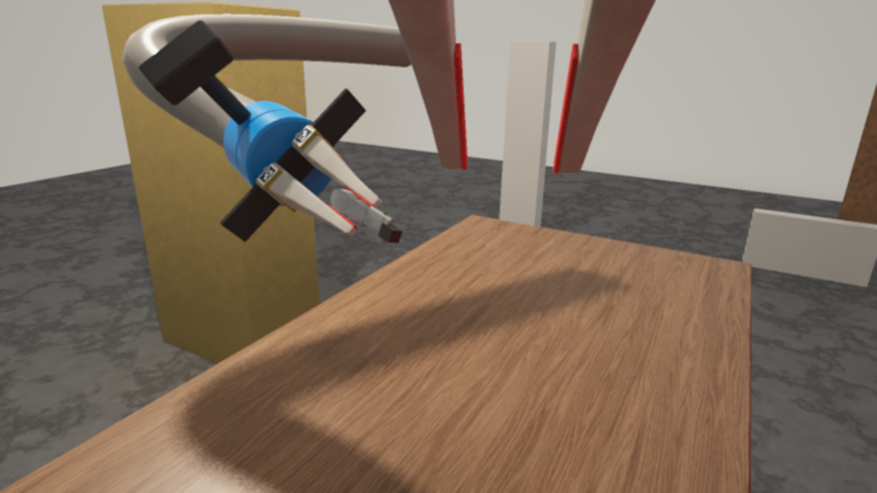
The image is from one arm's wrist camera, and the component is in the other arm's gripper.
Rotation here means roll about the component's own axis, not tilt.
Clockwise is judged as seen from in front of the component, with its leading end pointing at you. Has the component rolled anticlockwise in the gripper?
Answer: Yes
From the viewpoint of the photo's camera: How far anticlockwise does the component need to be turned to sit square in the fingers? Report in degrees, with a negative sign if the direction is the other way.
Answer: -29
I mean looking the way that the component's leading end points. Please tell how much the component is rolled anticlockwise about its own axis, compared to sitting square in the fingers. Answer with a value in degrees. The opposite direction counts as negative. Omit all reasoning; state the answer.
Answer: -29
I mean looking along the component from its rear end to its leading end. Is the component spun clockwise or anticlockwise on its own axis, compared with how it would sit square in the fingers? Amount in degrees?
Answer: 29 deg clockwise
